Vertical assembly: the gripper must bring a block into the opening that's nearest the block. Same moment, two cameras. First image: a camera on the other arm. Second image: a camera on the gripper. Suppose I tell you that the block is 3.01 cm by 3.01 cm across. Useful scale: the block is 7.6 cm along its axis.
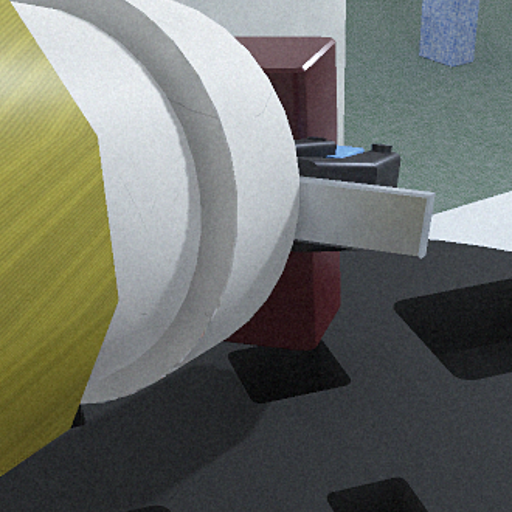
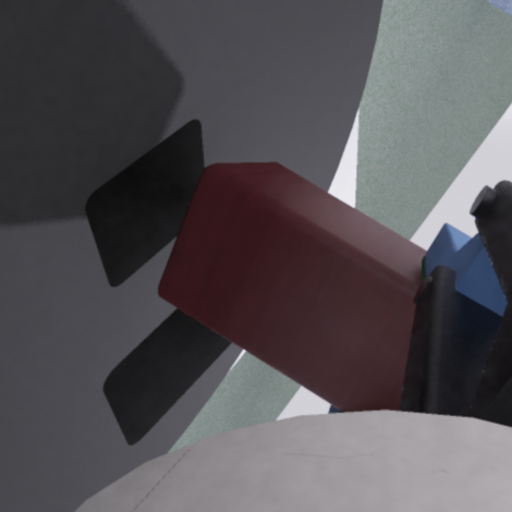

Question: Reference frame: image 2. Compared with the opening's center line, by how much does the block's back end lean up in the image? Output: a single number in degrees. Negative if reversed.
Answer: 2

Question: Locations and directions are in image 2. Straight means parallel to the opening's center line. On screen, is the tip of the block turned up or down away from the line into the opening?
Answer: down

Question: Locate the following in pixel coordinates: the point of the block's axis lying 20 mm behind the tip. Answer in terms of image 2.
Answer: (297, 272)

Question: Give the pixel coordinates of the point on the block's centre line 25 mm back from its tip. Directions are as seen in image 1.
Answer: (275, 243)

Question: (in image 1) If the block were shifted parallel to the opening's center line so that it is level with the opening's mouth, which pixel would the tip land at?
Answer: (281, 360)

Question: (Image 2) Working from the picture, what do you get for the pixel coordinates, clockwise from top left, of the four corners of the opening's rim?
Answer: (81, 200), (200, 113), (207, 209), (111, 292)

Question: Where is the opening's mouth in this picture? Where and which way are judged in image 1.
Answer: (287, 367)

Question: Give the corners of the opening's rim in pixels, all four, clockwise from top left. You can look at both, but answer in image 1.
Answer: (224, 352), (317, 334), (354, 383), (254, 405)

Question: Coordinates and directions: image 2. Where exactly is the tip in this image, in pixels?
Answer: (219, 224)

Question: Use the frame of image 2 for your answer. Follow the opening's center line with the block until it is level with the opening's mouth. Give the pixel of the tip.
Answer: (169, 192)

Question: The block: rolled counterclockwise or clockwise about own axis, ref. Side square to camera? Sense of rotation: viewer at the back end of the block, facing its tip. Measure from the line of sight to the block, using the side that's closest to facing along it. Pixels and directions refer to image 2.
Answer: counterclockwise

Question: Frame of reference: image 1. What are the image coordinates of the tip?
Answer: (280, 322)

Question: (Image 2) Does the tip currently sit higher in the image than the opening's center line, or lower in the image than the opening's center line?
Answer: higher

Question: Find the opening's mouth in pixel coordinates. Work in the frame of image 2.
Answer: (154, 205)

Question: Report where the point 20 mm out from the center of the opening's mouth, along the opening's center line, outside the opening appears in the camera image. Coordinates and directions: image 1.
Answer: (286, 309)

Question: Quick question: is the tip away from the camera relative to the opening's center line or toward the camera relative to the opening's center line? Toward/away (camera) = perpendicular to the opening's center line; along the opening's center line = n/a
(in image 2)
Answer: away
